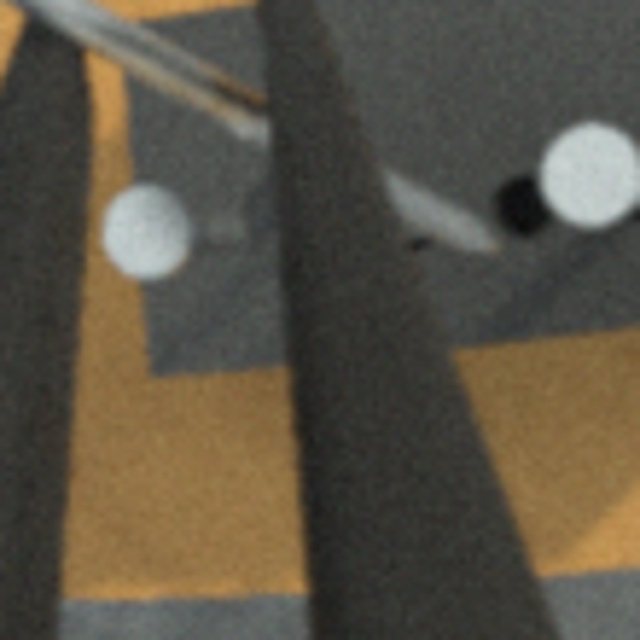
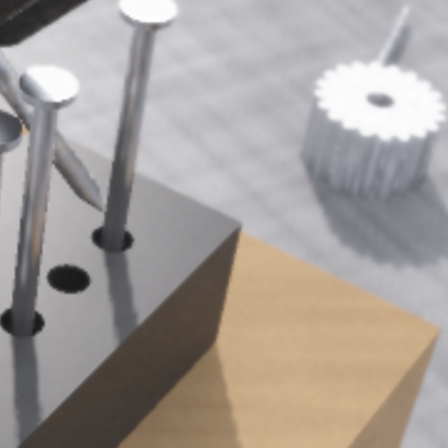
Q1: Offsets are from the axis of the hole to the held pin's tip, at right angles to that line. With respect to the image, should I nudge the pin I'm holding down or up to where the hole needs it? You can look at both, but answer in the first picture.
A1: up
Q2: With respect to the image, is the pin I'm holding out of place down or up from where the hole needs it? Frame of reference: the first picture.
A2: down
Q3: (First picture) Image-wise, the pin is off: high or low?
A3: Low
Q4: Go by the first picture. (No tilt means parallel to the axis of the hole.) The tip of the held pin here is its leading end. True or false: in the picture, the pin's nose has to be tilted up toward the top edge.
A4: True
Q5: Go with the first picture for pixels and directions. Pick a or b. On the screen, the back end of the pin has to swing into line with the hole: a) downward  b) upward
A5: a
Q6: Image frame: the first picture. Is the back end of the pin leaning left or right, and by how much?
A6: Left, 27°
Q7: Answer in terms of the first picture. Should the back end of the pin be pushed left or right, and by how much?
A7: Right, 27°
